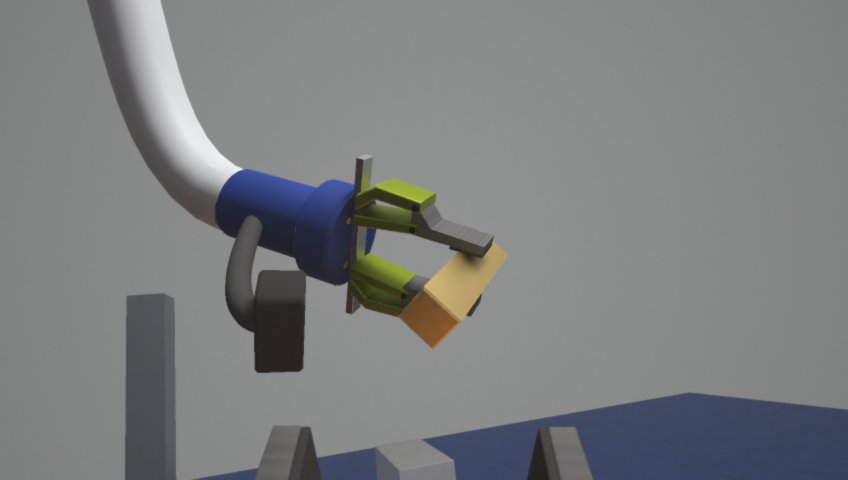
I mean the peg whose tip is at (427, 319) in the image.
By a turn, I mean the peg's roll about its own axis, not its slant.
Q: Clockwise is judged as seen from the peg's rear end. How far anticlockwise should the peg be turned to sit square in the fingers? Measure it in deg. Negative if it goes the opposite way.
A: -29
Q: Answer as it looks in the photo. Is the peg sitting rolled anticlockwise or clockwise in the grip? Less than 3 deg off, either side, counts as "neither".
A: Clockwise
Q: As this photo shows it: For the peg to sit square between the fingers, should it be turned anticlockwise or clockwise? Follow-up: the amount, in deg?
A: Anticlockwise, 29 deg
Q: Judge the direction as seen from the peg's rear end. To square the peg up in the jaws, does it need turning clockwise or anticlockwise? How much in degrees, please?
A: Clockwise, 29 deg
